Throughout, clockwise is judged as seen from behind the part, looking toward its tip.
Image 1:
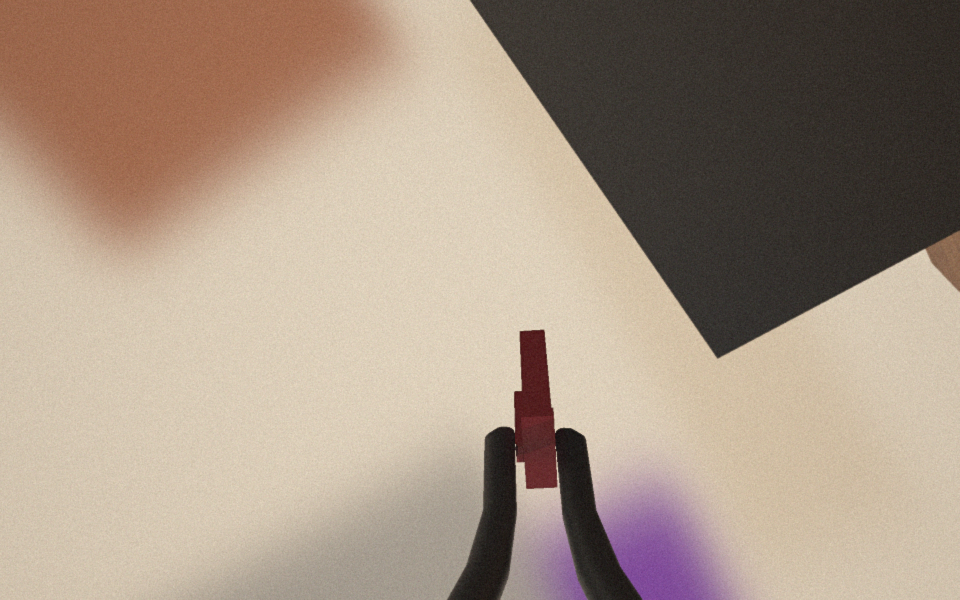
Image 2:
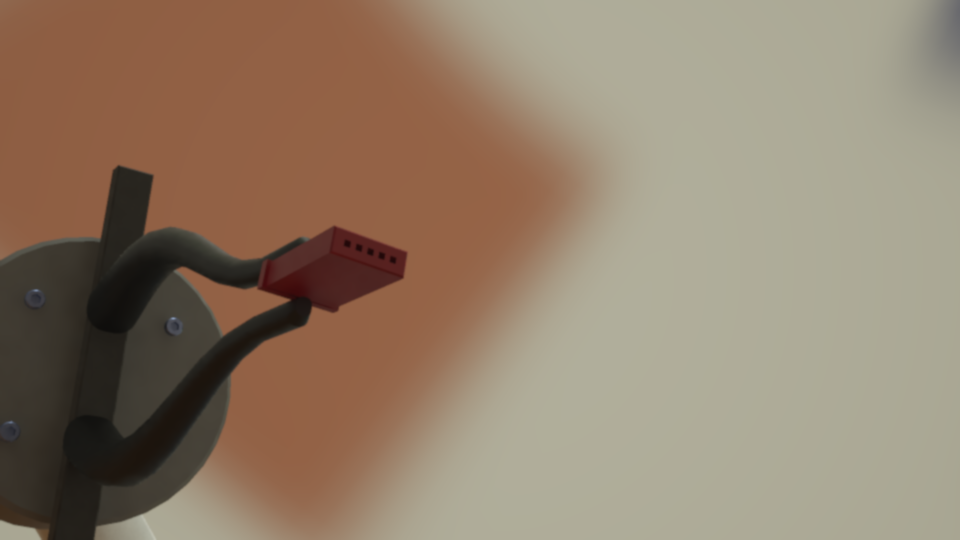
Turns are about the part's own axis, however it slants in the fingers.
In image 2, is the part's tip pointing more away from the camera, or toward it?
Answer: Toward
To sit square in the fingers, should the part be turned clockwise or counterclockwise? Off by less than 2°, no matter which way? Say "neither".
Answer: Clockwise
